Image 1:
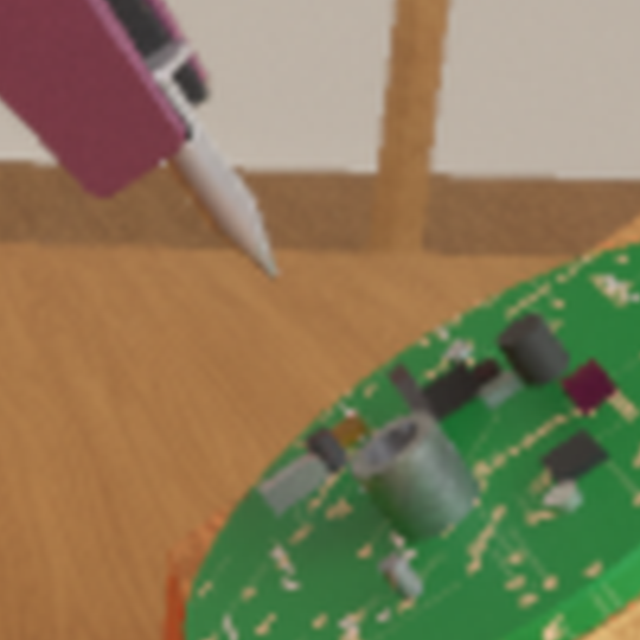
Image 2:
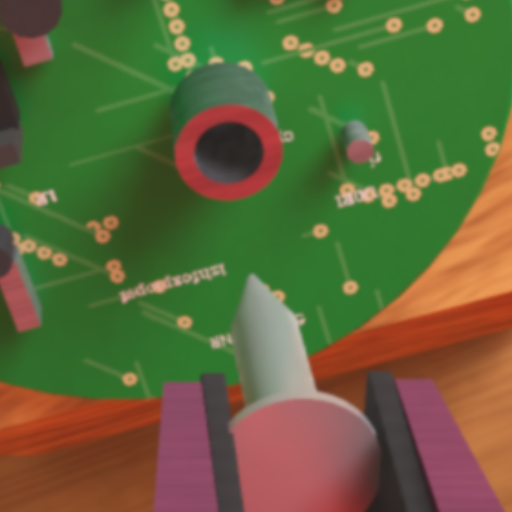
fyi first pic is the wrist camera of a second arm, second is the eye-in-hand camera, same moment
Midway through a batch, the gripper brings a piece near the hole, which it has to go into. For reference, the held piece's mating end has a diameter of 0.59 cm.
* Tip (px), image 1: (273, 276)
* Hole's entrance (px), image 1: (391, 443)
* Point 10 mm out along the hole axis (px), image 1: (343, 379)
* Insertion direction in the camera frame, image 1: [0.60, 0.76, 0.26]
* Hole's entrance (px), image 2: (228, 153)
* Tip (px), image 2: (251, 278)
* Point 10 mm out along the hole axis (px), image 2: (237, 200)
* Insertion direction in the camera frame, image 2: [-0.02, -0.37, 0.93]
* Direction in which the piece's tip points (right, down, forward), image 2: [-0.04, -0.33, 0.94]
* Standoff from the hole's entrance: 25.2 mm
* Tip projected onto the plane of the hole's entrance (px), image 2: (228, 147)
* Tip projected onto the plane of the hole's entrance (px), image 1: (395, 441)
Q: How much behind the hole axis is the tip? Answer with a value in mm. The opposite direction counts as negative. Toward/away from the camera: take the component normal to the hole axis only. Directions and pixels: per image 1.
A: -0.1
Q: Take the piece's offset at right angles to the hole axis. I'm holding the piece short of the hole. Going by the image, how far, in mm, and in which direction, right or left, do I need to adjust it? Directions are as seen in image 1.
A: 0.6 mm, left
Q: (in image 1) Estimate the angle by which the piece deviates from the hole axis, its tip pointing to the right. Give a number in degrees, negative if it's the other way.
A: -2
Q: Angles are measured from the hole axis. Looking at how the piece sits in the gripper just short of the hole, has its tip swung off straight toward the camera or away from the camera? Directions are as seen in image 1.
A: Its tip has swung 2° away from the camera.
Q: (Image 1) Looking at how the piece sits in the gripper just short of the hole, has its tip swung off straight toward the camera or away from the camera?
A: Its tip has swung 2° away from the camera.
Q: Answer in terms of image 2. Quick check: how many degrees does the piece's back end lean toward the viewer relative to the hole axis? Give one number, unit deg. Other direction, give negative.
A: 2
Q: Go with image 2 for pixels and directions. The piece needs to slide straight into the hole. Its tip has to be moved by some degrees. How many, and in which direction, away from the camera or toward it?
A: 2 degrees, toward the camera.
